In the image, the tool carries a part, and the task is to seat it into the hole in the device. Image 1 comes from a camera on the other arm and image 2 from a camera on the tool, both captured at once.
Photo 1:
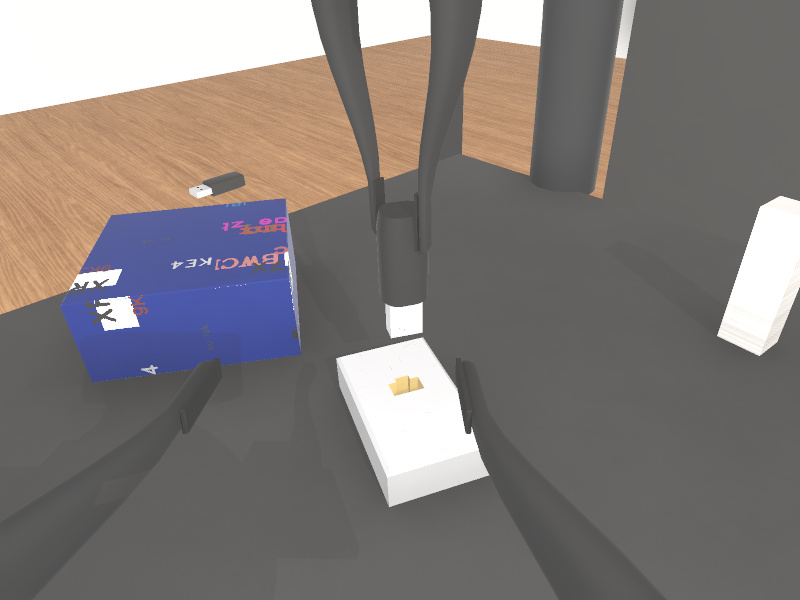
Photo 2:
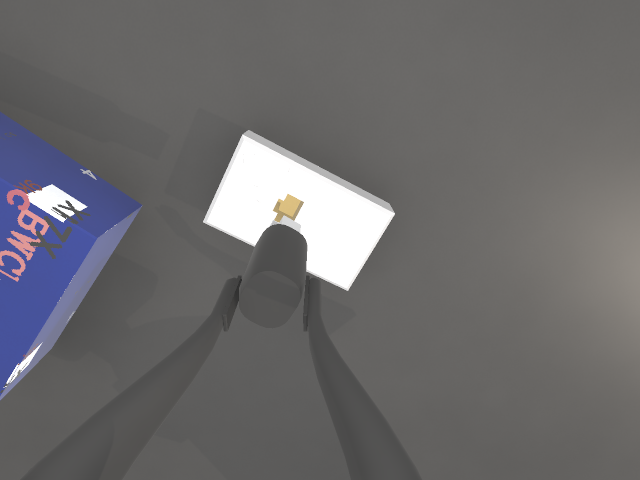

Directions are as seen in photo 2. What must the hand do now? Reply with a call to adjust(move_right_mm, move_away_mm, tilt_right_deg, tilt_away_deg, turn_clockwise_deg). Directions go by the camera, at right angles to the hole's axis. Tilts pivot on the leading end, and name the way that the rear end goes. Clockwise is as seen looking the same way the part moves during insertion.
adjust(0.0, 0.0, 0, 1, -4)
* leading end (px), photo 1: (404, 330)
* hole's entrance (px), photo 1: (406, 386)
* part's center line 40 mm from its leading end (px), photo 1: (402, 229)
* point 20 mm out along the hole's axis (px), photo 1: (404, 344)
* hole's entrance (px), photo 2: (289, 211)
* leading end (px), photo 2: (283, 233)
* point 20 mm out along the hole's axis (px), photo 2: (285, 227)
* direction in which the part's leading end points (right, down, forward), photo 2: [-0.01, -0.34, 0.94]
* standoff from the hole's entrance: 0.026 m
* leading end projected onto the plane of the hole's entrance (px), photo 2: (288, 211)
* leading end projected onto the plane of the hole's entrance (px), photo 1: (406, 386)
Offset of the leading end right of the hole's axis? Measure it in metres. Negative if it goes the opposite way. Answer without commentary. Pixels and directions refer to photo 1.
0.000
